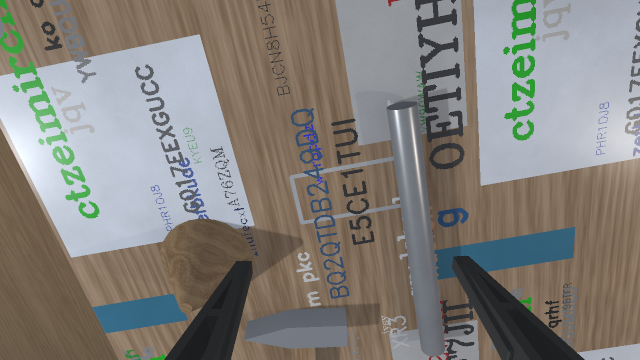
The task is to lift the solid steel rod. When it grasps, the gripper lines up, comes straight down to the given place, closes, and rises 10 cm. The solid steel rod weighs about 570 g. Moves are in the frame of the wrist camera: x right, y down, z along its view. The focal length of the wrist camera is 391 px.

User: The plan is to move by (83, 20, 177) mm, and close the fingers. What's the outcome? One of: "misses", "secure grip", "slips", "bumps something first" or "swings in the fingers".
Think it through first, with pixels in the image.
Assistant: Open fingertips: (397, 241) and (481, 239)
Their height above the table: 9 mm
Way in: clear.
The fingers overlap it by 12 mm from their tips.
Width at the pads: 21 mm
Once gripped, the pads press on it about 10° from head-on.
Weight: about 570 g
Center of mass: (419, 242), 1 mm horizontally from the middle of where it's gripped
The pads can hold that.
Answer: secure grip
